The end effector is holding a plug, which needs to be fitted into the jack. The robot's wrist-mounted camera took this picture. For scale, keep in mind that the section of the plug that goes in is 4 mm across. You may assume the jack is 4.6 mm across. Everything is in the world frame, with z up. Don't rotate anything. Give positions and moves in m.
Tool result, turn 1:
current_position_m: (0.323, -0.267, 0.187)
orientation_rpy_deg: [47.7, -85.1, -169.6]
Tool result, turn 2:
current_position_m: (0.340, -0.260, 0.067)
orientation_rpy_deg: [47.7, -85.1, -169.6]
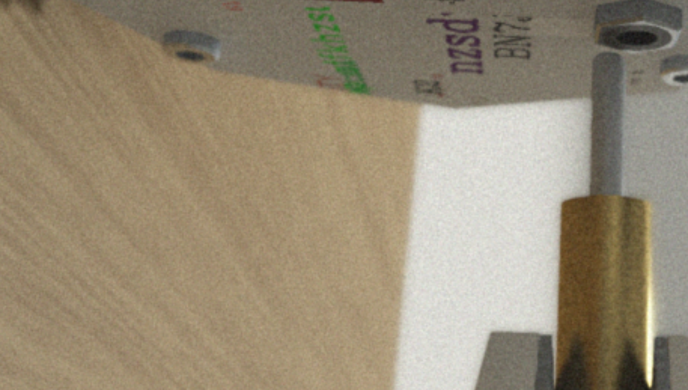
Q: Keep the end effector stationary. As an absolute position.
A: (0.340, -0.260, 0.067)

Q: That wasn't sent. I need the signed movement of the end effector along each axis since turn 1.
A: (0.017, 0.007, -0.120)
